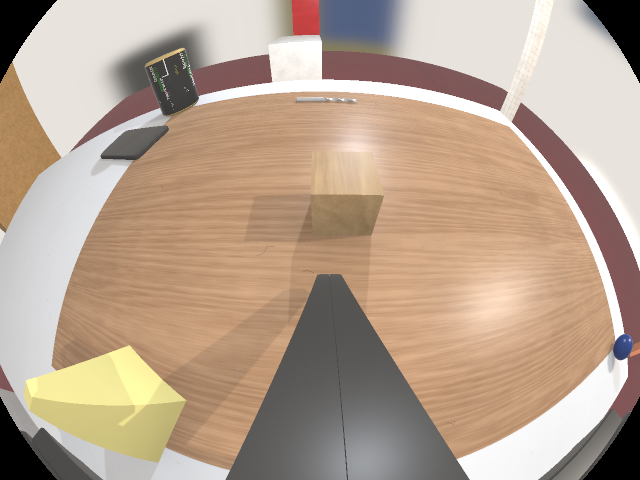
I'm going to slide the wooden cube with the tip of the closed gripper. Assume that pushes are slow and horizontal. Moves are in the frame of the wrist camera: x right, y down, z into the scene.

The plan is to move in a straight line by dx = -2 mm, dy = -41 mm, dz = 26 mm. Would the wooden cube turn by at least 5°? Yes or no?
Yes
